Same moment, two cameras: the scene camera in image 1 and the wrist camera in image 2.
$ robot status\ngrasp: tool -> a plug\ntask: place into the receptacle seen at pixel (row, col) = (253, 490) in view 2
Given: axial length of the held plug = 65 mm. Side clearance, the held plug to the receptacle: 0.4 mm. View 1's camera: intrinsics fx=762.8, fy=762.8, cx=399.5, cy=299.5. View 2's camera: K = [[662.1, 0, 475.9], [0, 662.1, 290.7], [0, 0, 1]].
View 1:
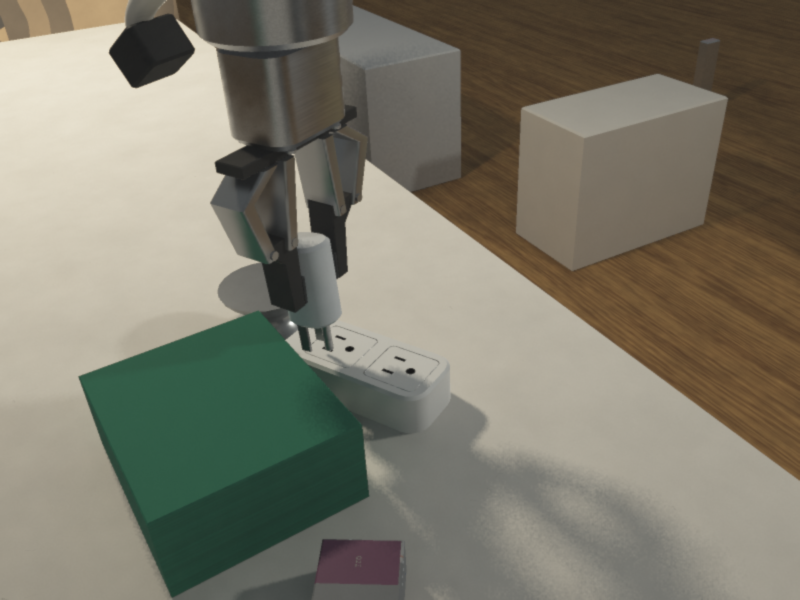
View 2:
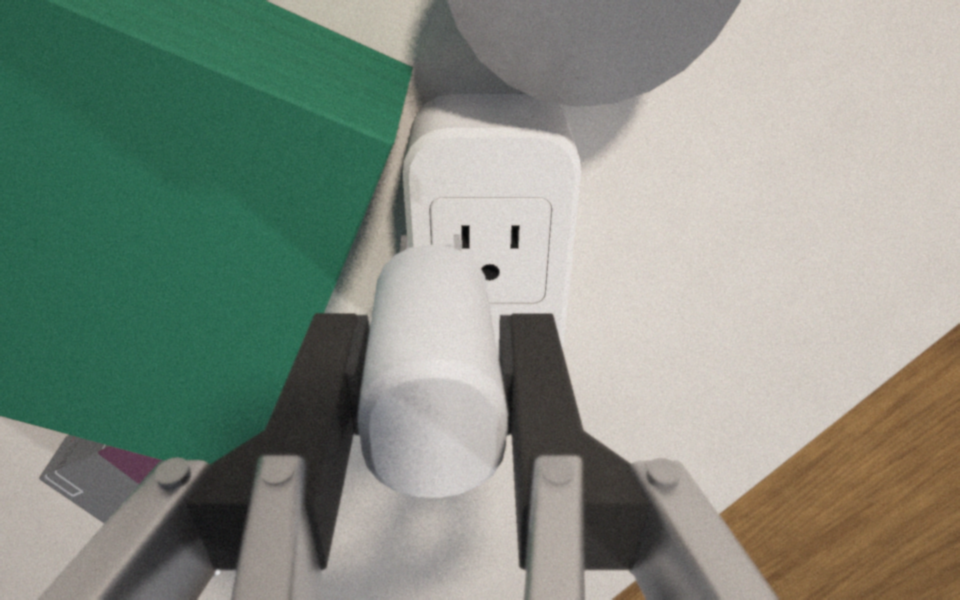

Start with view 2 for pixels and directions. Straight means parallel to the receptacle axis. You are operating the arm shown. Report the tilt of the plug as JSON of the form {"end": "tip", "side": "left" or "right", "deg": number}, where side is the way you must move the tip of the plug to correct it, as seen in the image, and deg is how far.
{"end": "tip", "side": "right", "deg": 3.4}

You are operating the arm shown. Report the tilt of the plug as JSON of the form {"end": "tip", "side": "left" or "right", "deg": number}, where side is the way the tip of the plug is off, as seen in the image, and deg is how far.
{"end": "tip", "side": "left", "deg": 3.4}

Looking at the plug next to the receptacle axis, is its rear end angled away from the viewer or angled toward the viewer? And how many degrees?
toward, 7.3°

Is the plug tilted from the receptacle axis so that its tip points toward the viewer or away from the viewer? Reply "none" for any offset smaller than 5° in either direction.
away

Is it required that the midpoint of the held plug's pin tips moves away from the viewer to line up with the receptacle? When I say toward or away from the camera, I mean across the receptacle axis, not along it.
yes

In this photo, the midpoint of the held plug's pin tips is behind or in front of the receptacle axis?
in front

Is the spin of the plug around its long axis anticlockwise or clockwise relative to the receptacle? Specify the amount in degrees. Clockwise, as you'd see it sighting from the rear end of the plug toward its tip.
0.0°
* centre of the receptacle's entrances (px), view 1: [341, 346]
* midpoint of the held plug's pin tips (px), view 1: [321, 347]
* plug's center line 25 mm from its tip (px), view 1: [314, 307]
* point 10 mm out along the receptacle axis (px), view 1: [339, 332]
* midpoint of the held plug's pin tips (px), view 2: [431, 264]
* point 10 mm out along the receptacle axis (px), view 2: [490, 275]
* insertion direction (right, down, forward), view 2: [0.00, -0.59, 0.81]
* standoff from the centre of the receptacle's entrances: 8.1 mm
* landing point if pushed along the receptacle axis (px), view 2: [433, 247]
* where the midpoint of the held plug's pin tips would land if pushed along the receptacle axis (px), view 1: [323, 358]
